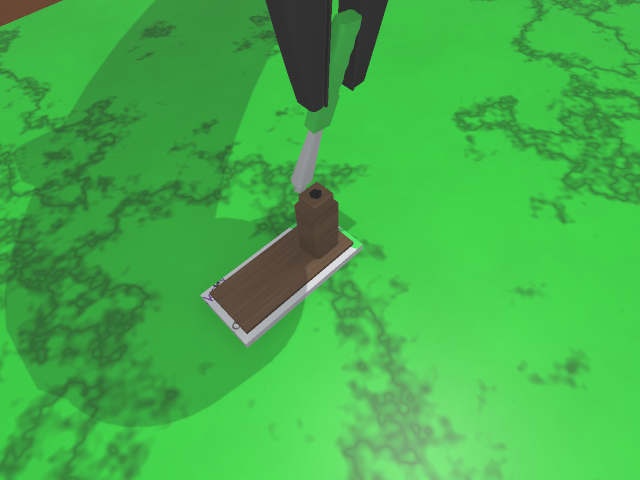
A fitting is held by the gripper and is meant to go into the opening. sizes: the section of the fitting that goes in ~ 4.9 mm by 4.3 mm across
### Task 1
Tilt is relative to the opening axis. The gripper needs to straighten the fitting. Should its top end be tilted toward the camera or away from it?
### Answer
away

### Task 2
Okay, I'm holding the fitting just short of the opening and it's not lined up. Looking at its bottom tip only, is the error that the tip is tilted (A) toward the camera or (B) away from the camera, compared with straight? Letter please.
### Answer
B

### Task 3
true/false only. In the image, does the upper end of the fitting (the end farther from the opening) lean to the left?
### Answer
false

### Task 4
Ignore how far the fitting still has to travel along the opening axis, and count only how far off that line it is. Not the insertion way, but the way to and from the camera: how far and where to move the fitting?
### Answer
2.6 mm closer to the camera

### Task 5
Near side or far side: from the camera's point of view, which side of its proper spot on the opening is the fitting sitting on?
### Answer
Far side

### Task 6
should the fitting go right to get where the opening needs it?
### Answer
yes

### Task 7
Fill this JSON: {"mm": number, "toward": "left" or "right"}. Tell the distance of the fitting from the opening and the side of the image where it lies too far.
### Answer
{"mm": 6.5, "toward": "left"}

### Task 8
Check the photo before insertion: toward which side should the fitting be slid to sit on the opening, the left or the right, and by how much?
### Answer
The right, 6.5 mm
